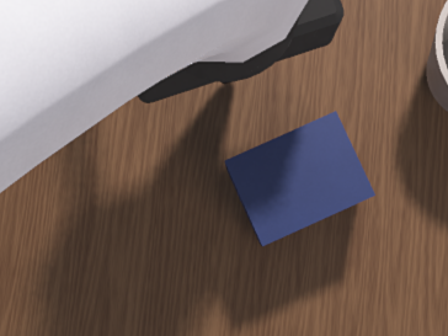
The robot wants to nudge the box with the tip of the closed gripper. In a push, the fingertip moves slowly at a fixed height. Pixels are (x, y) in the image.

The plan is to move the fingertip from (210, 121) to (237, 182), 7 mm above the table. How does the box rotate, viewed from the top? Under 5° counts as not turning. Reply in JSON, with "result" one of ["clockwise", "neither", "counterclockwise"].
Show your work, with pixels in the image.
In the image, it goes mostly down.
The center of mass is at (295, 181).
The push's line passes left of the center of mass.
Pushing down, left of the center of mass, turns it counterclockwise.
Answer: {"result": "counterclockwise"}
